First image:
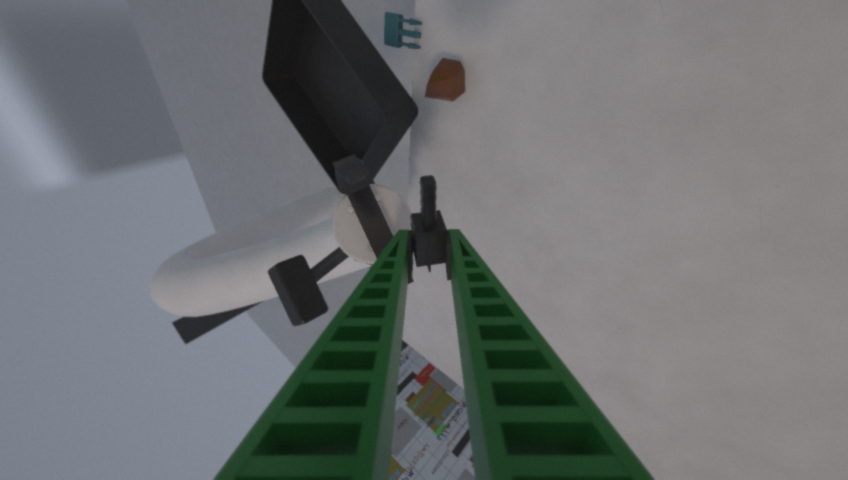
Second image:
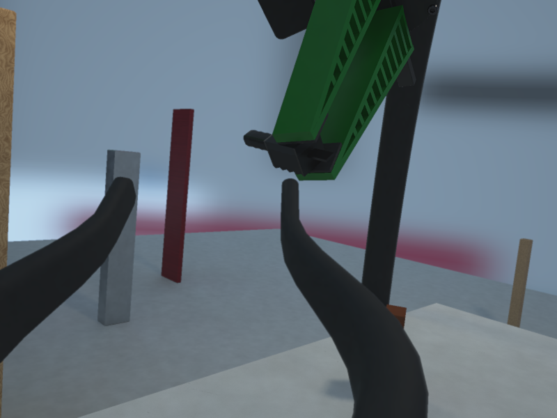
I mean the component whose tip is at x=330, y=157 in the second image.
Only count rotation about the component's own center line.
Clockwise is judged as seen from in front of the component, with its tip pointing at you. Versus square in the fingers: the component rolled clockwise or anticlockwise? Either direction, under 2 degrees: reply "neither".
Clockwise
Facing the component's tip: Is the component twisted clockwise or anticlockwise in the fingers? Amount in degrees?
10 degrees clockwise
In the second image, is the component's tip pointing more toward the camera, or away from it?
Toward
